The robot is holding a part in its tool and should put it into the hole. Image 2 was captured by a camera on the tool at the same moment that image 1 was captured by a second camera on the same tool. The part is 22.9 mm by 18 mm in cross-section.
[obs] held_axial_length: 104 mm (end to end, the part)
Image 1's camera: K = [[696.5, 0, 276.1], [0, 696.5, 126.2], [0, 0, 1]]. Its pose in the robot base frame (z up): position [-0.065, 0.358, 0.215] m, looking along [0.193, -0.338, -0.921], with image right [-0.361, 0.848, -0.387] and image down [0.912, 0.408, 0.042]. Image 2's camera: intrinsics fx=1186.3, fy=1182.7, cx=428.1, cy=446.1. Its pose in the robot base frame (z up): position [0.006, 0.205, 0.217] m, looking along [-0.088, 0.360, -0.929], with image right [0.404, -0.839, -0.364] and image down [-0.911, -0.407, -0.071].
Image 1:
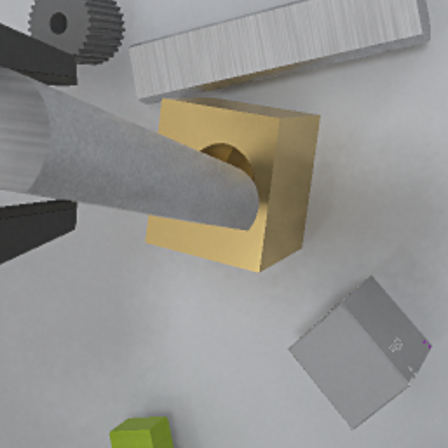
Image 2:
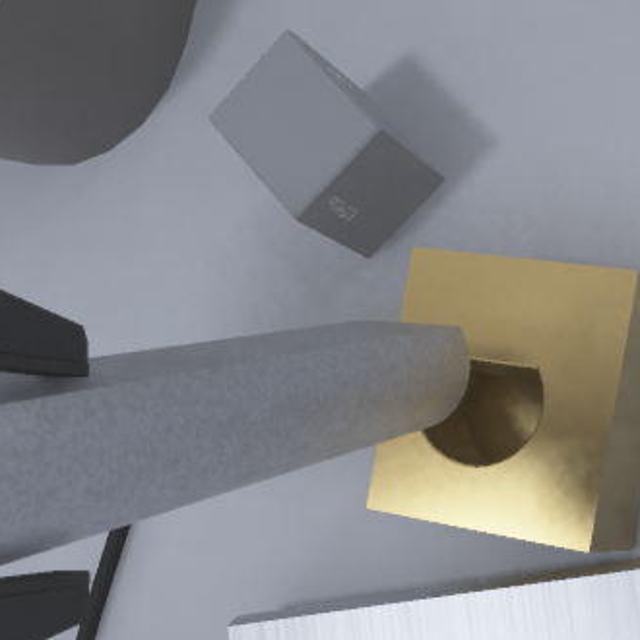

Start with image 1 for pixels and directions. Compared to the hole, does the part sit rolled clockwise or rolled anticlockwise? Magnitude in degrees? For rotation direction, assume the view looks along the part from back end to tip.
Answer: Anticlockwise, 4°
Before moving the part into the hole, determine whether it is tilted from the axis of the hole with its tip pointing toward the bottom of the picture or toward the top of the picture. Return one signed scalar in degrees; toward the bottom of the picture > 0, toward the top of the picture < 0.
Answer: +11
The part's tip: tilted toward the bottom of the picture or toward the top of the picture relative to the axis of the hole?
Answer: Down
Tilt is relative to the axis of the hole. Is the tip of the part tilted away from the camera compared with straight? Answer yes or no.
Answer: yes
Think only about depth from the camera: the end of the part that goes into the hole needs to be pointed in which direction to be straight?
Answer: Toward the camera
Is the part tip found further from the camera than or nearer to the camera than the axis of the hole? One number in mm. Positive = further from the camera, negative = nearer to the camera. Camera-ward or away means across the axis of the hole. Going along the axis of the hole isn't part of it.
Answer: -6
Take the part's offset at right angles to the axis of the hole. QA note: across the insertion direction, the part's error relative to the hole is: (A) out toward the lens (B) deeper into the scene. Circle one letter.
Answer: A
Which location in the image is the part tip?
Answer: (221, 203)
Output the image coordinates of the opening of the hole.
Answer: (219, 181)
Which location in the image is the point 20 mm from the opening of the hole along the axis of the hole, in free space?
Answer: (187, 189)
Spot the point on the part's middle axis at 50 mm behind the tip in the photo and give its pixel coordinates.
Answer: (144, 183)
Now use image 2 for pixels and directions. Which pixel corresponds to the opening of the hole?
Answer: (477, 398)
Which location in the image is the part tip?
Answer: (408, 361)
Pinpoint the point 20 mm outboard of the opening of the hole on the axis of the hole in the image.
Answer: (436, 385)
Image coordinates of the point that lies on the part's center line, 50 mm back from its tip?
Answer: (222, 401)
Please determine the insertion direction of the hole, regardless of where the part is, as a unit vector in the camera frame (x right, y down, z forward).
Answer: [0.36, 0.07, 0.93]
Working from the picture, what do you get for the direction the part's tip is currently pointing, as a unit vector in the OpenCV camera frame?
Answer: [0.47, -0.17, 0.87]
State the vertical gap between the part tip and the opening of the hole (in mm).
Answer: 14 mm
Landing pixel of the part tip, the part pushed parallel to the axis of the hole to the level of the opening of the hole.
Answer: (437, 372)
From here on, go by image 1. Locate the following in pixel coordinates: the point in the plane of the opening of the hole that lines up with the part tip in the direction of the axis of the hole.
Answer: (241, 197)
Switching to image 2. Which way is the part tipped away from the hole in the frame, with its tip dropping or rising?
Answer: rising
